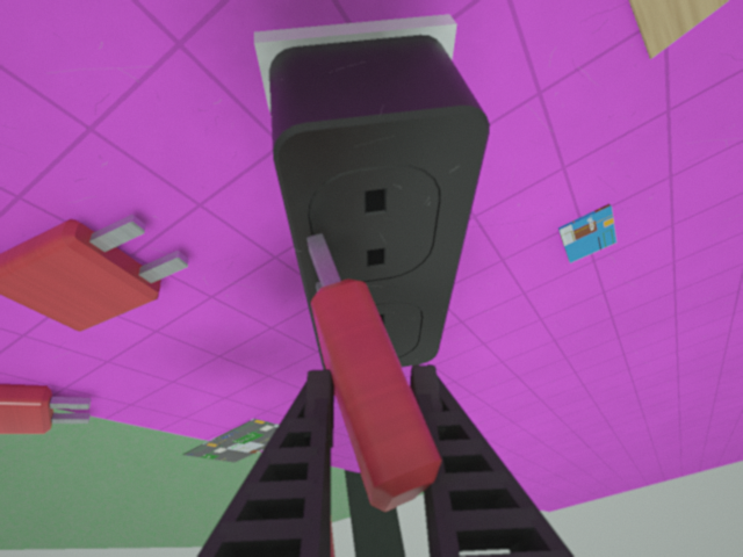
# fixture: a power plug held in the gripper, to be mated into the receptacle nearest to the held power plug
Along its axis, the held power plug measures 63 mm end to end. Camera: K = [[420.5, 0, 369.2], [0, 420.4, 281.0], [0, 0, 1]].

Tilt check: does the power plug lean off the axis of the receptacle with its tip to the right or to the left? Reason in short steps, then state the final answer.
Tip at [319, 265]
50 mm back along its center line: [382, 437]
If it were straight, that would be at [341, 442]
The difference has a component of 40.0 px to the right
At about 4.58 px/mm, that's 40.0 / 4.58 = 8.7 mm
Its rear end leans asin(8.7 / 50) = 10° that way, so its tip points to the left
Answer: Left

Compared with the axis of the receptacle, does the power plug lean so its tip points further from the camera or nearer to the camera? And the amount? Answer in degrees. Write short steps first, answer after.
If it were straight, the power plug would be seen about 49° from end-on
It's seen about 56° from end-on
Its rear end leans 56 - 49 = 7° further from the camera, so its tip points nearer to the camera
Answer: Nearer, 7 deg

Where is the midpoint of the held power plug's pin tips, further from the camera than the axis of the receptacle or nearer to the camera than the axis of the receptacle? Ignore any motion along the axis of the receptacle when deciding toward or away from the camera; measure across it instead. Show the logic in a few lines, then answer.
Tip at [319, 265], receptacle at [375, 232]
Gap along the axis ≈ 2.7 mm
Pushed straight in, it lands at [318, 258]
Its miss has a component of 15.2 px further from the camera
Scale that way ≈ 2.4 px/mm
Offset = 15.2 / 2.4 = 6.3 mm
Answer: Further
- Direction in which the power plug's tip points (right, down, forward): [-0.35, -0.80, 0.49]
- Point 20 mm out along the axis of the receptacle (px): [390, 288]
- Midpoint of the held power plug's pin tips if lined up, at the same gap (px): [377, 239]
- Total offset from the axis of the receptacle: 18.4 mm
